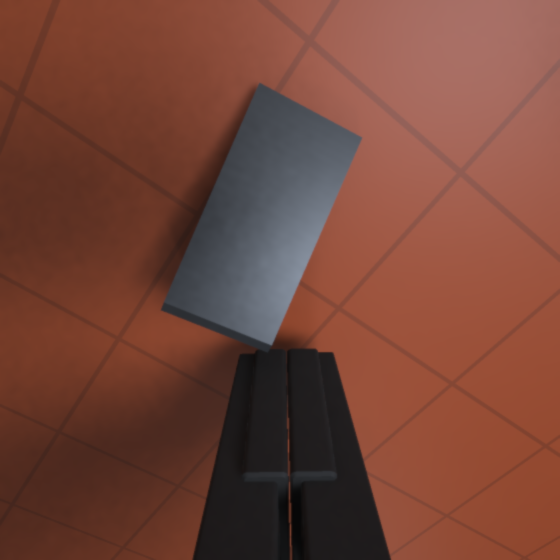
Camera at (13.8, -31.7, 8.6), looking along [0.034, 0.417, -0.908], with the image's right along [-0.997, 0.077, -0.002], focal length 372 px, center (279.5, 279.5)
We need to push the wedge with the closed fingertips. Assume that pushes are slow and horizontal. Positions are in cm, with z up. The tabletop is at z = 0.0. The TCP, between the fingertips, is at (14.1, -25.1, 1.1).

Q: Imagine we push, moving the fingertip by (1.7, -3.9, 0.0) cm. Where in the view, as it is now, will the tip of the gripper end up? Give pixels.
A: (195, 254)

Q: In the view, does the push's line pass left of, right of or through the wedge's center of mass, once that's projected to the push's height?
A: Left of it

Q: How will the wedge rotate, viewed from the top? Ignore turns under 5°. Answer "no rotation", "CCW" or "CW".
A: CW

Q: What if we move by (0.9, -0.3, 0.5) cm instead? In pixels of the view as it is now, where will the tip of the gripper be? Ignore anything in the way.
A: (247, 398)

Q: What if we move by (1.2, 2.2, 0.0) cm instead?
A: (249, 454)
